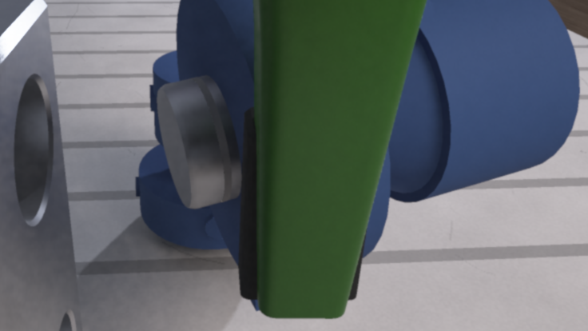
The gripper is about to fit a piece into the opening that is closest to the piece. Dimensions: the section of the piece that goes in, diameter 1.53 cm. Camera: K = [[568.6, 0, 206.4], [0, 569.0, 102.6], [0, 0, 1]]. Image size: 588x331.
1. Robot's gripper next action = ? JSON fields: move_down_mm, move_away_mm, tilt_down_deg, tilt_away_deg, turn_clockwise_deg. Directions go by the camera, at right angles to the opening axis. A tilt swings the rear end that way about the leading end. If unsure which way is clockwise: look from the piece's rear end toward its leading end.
{"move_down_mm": 0.0, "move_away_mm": -0.4, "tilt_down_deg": 13, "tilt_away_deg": -10, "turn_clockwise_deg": 0}
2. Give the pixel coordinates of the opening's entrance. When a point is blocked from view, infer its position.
[36, 149]
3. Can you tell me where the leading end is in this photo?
[173, 147]
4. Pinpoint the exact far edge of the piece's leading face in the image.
[164, 150]
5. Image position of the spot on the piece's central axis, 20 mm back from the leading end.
[323, 111]
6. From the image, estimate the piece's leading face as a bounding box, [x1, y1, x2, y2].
[157, 88, 191, 207]
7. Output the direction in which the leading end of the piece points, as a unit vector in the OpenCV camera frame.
[-0.95, 0.22, -0.23]
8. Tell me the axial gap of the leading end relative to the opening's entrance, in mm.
16 mm
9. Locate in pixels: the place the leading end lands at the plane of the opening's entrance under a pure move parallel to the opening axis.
[37, 149]
